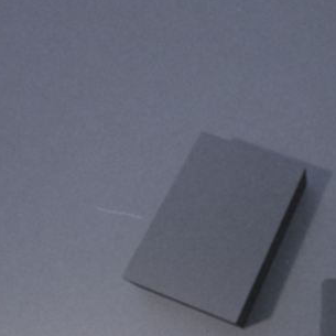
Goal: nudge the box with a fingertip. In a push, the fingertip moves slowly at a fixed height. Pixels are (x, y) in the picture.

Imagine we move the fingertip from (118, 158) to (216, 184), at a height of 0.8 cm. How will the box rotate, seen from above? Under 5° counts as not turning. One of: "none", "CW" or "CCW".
CW
